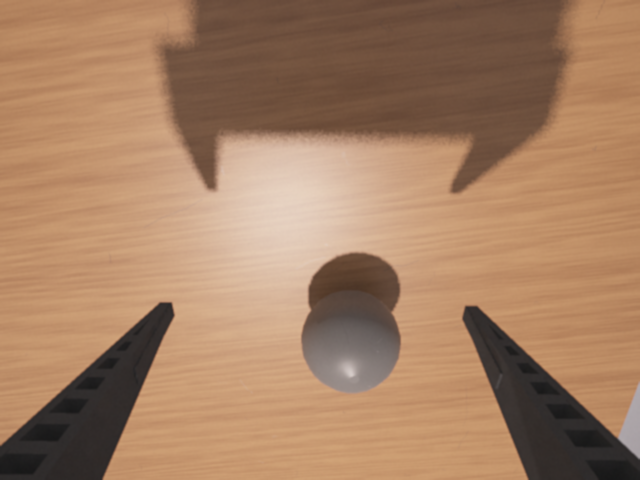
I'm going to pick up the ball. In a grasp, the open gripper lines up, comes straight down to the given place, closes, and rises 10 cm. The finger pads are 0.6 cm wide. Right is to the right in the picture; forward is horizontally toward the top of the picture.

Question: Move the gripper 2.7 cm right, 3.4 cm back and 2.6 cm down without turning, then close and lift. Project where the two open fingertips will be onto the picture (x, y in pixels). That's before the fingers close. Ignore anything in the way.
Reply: (262, 330) and (488, 333)

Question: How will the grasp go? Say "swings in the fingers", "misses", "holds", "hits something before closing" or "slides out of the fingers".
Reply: slides out of the fingers

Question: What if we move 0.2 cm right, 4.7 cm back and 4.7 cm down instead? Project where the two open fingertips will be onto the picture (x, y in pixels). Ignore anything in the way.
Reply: (222, 323) and (421, 325)

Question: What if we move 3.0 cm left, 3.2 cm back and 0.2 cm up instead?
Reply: (113, 373) and (377, 376)

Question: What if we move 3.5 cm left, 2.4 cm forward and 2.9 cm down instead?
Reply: (100, 215) and (363, 218)

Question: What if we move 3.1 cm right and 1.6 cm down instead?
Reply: (264, 283) and (527, 286)

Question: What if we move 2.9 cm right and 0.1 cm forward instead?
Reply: (251, 307) and (542, 310)

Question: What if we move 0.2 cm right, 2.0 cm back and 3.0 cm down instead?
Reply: (208, 300) and (439, 303)

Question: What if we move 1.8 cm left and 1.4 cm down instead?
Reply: (140, 286) and (407, 289)
